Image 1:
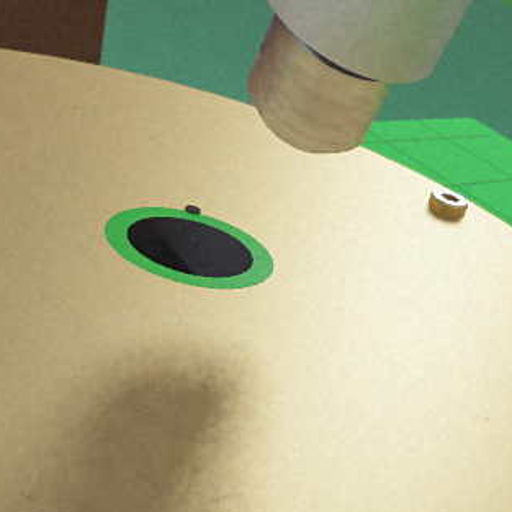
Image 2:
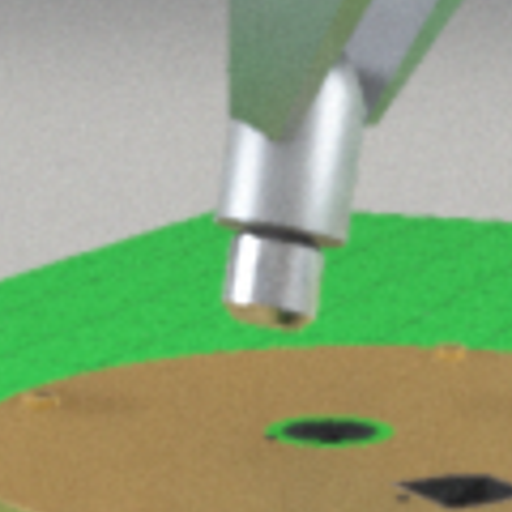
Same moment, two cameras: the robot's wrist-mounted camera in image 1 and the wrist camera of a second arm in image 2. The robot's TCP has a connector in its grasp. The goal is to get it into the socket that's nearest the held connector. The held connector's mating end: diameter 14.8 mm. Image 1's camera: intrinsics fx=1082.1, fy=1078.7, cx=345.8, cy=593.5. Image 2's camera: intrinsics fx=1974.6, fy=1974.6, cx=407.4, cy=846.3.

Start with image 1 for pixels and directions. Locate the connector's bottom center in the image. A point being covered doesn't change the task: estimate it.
(299, 122)
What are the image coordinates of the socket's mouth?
(190, 246)
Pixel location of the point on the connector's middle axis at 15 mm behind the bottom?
(354, 6)
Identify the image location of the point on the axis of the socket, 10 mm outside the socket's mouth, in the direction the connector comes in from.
(206, 164)
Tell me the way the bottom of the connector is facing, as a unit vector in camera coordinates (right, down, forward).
[-0.43, 0.49, 0.76]
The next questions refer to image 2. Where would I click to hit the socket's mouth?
(329, 431)
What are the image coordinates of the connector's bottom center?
(266, 324)
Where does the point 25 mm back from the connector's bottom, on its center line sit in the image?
(290, 160)
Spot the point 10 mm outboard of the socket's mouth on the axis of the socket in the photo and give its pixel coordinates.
(329, 367)
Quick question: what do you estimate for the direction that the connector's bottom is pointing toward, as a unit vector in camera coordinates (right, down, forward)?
[-0.16, 0.97, 0.16]
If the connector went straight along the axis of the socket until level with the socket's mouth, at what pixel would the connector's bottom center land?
(268, 421)
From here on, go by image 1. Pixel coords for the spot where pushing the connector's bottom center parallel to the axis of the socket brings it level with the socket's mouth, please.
(270, 244)
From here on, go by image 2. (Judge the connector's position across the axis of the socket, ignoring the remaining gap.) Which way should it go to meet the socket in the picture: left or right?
Right
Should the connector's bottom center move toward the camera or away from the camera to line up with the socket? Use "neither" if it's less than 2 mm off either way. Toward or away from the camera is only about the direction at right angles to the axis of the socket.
toward
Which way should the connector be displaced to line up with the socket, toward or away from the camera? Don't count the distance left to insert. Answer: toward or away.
toward
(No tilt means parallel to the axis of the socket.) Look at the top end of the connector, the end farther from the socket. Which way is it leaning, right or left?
Right
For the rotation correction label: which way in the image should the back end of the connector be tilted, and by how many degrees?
Left, 9°
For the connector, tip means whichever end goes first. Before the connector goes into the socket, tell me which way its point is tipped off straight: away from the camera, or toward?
Toward
